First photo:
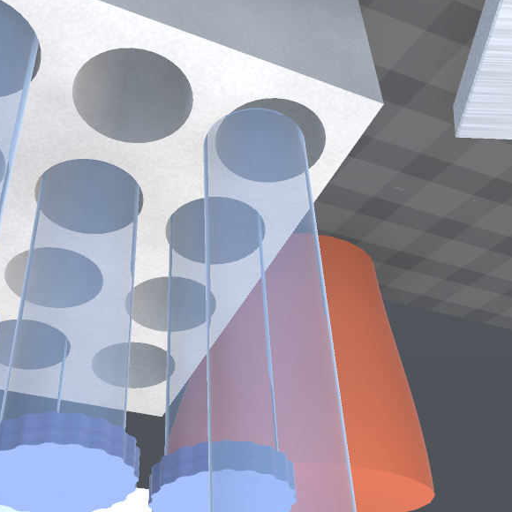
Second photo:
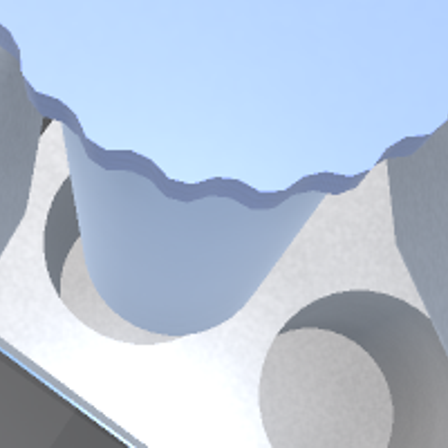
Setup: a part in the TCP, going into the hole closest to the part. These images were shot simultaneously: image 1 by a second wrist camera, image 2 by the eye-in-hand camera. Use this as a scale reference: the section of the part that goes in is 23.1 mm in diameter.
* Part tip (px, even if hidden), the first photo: (254, 145)
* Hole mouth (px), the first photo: (270, 142)
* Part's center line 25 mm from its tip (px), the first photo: (260, 225)
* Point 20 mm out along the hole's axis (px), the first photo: (276, 205)
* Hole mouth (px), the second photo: (145, 240)
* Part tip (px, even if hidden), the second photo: (176, 240)
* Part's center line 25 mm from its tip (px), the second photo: (183, 211)
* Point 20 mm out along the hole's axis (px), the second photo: (147, 217)
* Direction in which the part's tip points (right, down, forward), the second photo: [-0.05, 0.32, 0.95]
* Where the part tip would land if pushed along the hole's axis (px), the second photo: (176, 241)
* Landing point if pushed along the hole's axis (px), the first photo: (254, 144)

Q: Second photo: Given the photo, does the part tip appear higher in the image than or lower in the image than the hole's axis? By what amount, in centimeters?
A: 0.01 cm lower

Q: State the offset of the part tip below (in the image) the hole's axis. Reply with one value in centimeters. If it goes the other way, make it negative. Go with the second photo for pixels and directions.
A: 0.01

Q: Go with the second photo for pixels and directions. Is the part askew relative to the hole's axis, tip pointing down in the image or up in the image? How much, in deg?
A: 0°

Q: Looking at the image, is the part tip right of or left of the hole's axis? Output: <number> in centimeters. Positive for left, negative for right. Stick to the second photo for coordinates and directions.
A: -0.38

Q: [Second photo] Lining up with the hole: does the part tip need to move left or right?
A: Left
